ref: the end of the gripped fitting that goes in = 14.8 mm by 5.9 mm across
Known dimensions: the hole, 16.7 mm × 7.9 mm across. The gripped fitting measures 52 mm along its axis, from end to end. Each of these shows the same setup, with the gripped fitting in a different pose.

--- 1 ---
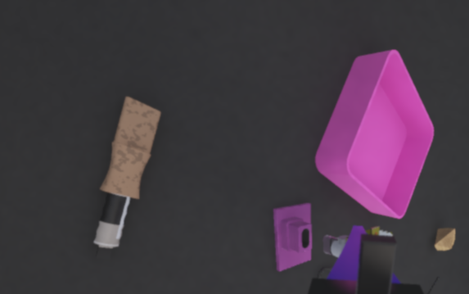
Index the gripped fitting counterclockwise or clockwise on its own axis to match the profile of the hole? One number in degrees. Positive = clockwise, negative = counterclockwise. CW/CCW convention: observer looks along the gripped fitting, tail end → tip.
0

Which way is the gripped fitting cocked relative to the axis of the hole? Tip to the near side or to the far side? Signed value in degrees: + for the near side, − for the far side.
-2

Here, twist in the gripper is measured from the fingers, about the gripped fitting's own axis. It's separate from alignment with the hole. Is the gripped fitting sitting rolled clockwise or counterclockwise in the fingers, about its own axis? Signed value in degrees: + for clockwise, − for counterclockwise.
0

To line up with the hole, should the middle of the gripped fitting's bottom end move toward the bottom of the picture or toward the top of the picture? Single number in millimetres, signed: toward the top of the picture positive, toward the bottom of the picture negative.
-1

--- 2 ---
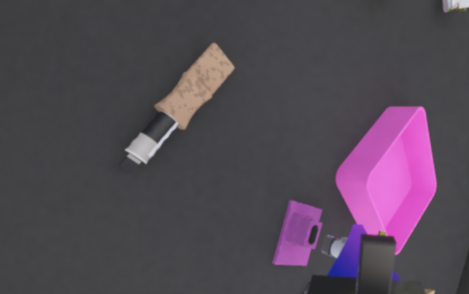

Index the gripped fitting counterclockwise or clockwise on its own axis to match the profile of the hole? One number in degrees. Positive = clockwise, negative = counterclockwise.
0

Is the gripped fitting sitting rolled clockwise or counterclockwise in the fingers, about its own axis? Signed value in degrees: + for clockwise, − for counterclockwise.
20

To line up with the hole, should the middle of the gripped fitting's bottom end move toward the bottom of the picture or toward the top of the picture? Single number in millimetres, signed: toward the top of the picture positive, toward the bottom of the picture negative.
3

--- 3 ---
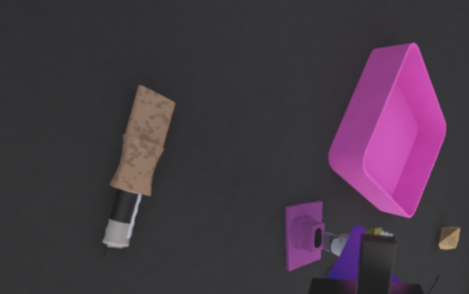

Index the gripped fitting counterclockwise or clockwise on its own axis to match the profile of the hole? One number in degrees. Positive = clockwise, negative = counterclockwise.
0

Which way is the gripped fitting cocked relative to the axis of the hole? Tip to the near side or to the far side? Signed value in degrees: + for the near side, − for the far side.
0

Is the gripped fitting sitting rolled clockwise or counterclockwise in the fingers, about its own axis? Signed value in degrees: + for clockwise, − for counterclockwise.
0

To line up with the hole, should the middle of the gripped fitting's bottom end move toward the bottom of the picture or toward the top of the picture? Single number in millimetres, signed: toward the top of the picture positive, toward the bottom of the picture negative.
0

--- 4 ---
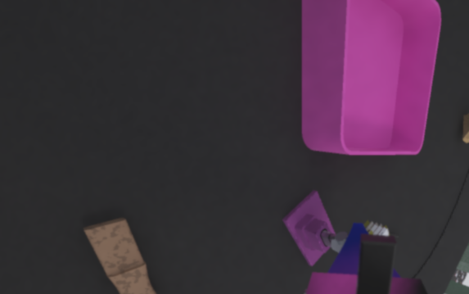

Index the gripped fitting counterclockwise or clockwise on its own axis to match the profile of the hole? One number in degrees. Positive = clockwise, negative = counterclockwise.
0

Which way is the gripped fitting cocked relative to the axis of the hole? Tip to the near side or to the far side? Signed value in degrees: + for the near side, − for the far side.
0

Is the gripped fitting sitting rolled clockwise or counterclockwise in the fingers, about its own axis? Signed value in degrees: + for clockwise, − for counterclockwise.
-31

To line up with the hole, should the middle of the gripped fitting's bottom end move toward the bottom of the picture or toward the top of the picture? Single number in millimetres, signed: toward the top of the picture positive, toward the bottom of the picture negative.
0

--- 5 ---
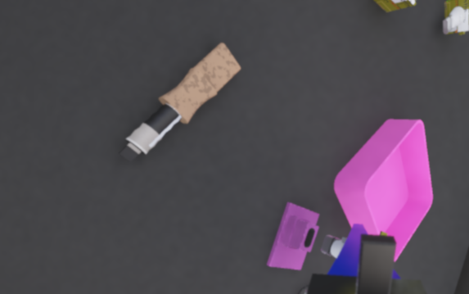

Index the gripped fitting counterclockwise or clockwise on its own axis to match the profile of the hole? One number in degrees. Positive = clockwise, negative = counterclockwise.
0

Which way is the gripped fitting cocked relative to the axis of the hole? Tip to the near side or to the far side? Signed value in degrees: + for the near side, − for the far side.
0

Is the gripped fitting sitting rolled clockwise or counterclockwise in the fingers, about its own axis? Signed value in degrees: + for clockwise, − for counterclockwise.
24

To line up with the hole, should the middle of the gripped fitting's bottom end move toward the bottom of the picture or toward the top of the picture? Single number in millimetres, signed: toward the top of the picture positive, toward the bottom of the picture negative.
0

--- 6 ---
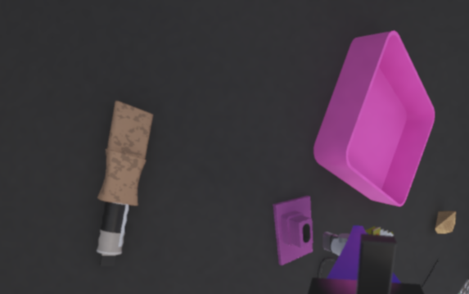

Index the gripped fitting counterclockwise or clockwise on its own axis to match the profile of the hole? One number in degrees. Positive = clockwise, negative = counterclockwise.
0

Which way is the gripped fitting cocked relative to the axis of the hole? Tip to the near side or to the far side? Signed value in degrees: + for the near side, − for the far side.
0

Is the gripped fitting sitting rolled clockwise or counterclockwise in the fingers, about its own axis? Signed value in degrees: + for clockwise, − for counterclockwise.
-4

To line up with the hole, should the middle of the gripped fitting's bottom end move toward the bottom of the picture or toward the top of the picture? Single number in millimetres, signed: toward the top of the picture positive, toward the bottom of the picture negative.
0

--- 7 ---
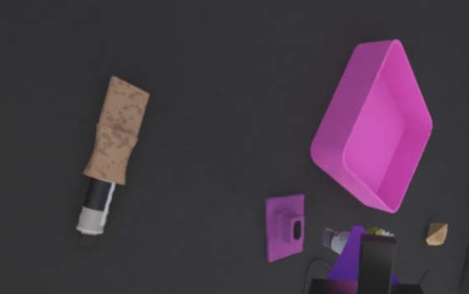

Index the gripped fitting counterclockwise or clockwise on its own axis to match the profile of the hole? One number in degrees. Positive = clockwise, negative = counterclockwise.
3

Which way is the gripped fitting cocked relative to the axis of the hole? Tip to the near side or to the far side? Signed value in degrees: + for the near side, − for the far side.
1

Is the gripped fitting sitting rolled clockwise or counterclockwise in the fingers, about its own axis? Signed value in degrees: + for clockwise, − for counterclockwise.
-4

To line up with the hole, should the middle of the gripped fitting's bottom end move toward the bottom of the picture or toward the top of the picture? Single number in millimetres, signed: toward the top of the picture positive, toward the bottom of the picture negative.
-4

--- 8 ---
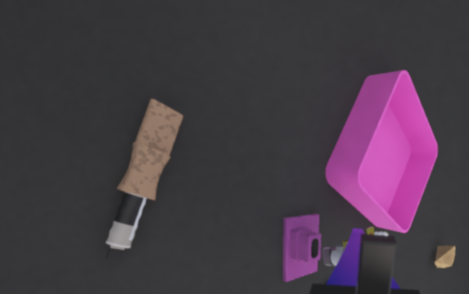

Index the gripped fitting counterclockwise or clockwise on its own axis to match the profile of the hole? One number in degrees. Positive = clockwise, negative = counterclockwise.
4

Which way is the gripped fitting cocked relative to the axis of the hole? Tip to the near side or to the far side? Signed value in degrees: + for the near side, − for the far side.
-6

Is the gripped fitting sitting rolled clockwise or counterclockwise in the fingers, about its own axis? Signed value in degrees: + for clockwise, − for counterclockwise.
0

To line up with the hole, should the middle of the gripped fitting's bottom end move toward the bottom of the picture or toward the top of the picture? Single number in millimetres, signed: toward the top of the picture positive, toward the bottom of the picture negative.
3
